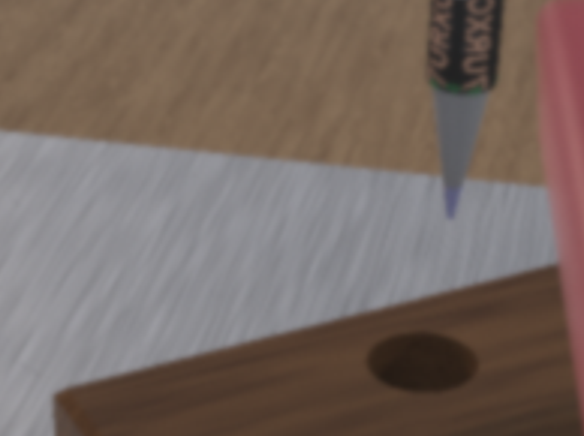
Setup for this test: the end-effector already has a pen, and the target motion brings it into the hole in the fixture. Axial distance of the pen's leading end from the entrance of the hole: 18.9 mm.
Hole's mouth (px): x=422, y=361
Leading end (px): x=450, y=217
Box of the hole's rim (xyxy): [366, 332, 478, 392]
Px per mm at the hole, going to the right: 6.4
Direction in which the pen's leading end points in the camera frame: [-0.07, 0.91, 0.42]
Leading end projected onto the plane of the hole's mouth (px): x=445, y=321

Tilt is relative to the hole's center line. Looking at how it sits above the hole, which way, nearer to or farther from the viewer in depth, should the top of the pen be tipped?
Away from the viewer

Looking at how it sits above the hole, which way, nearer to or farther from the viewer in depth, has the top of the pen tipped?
Toward the viewer

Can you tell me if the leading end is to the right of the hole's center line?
Yes

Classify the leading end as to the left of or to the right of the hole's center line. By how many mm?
3.2 mm right

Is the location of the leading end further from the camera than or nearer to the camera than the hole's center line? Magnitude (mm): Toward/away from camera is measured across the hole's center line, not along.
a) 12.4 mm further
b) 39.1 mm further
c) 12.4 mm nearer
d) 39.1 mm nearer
a

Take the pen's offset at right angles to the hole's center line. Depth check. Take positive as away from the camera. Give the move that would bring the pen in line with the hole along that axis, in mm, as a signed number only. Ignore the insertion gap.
-12.4
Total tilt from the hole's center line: 3°
